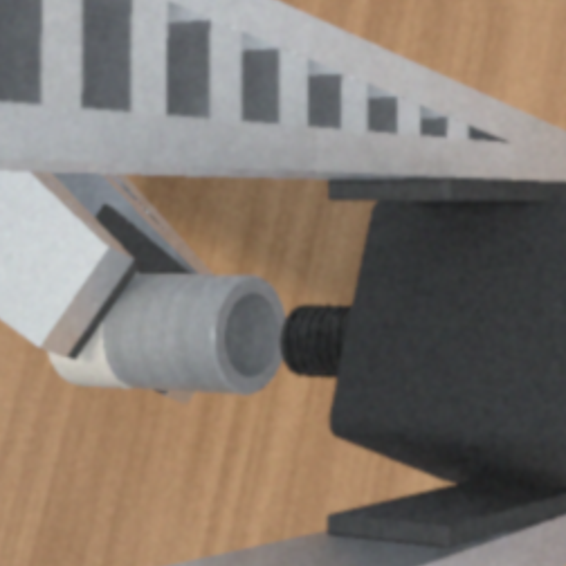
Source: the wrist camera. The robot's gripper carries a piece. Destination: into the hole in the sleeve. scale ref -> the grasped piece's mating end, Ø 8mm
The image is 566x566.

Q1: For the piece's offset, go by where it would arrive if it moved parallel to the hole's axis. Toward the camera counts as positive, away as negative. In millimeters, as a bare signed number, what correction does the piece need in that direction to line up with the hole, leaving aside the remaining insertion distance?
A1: -2.4
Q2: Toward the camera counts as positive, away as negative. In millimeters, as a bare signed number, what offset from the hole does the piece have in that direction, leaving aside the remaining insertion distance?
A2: 2.4
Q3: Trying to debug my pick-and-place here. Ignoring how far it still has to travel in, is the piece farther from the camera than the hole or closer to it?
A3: Closer
